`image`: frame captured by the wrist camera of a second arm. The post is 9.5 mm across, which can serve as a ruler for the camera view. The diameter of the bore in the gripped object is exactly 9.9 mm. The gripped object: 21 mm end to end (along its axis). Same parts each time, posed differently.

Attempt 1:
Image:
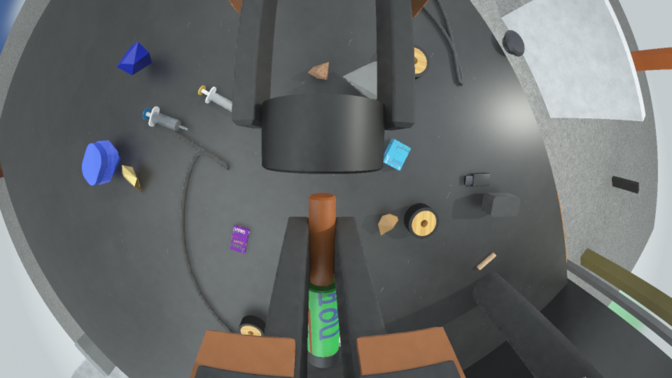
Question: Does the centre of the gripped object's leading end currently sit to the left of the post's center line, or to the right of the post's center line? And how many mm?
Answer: 0.0 mm
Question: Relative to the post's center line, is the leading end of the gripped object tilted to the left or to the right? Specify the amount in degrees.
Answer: 0.0°
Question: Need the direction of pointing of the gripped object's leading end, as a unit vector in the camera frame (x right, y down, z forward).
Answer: [-0.02, 0.98, 0.19]

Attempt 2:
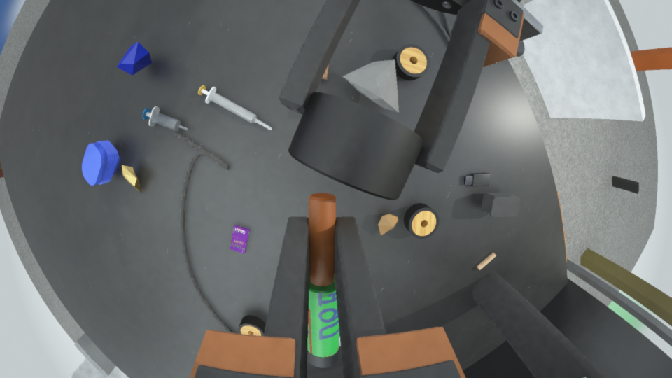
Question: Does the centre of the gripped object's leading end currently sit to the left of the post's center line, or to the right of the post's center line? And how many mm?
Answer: Right, 7.2 mm
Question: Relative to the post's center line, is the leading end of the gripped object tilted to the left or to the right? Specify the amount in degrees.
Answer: Left, 21.9°
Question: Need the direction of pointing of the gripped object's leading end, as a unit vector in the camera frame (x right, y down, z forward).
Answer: [-0.39, 0.90, 0.19]

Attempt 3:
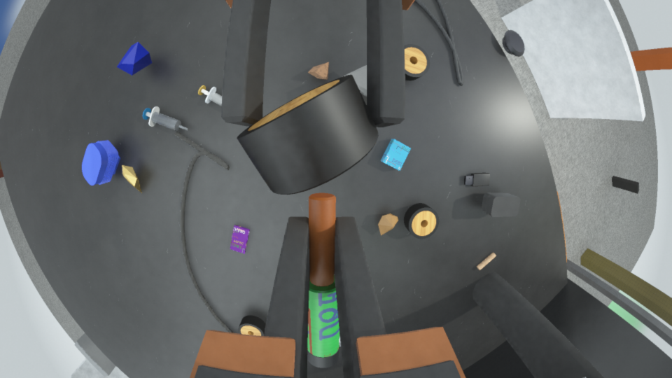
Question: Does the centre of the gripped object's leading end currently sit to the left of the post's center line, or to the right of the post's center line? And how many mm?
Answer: 0.0 mm
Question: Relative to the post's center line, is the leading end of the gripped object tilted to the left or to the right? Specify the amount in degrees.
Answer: Right, 27.7°
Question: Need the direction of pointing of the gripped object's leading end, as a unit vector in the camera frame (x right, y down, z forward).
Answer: [0.43, 0.78, 0.45]

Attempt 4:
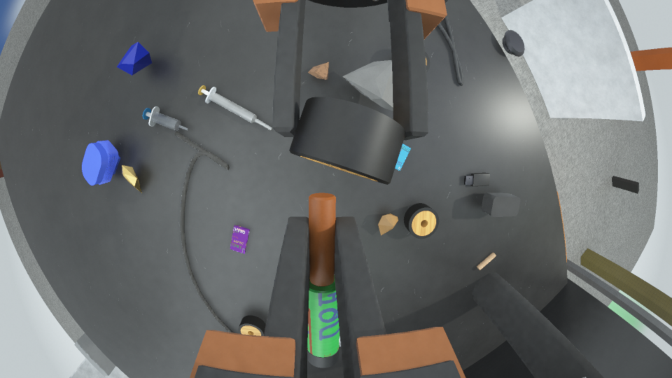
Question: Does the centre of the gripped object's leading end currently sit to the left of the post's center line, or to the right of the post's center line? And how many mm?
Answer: Right, 6.0 mm
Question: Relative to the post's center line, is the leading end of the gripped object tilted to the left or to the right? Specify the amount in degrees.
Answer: Left, 17.1°
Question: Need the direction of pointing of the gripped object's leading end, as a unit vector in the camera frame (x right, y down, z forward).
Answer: [-0.31, 0.95, 0.06]

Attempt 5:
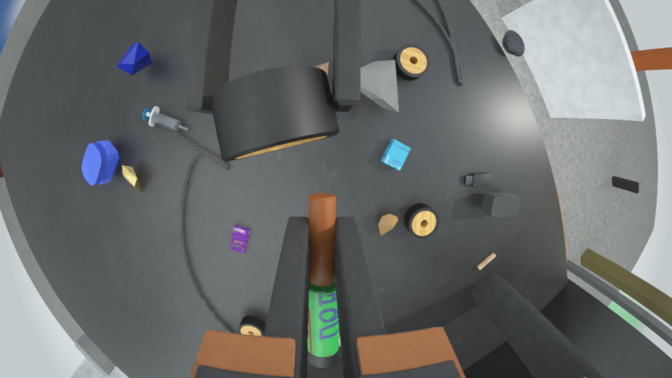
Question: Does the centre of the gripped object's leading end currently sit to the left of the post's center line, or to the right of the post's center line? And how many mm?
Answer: Left, 14.1 mm
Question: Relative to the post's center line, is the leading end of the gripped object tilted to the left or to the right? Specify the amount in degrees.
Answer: Right, 13.3°
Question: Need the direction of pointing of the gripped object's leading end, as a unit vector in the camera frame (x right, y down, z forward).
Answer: [0.21, 0.96, 0.18]

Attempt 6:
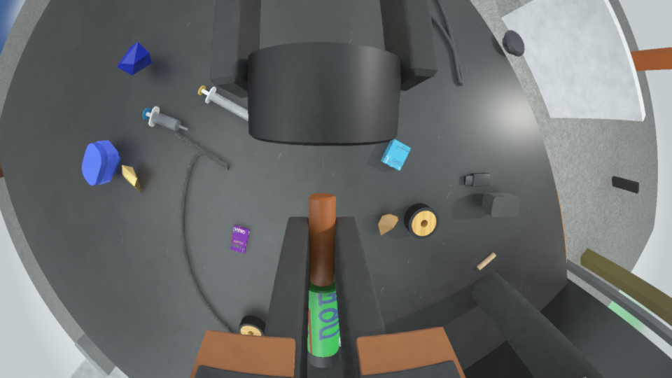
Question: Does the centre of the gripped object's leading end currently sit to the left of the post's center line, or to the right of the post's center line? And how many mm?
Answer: Left, 0.1 mm
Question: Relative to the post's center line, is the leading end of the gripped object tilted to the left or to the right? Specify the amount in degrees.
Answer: Left, 0.2°
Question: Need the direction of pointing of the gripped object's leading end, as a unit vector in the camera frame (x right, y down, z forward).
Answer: [-0.03, 0.93, 0.36]

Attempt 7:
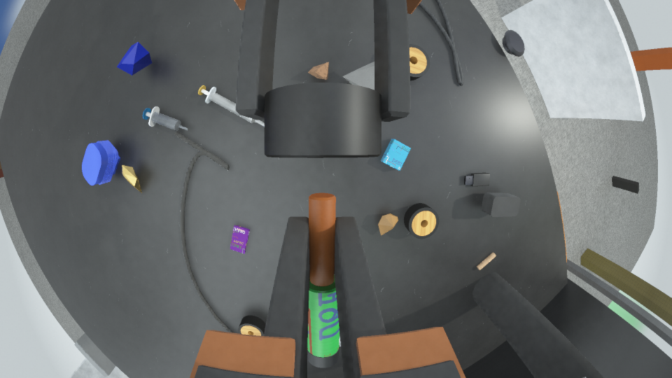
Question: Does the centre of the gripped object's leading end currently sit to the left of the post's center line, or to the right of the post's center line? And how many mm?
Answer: 0.0 mm
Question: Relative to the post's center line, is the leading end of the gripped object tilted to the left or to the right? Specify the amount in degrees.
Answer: Right, 0.8°
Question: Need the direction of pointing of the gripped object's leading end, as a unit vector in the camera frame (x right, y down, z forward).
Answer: [0.00, 0.98, 0.17]
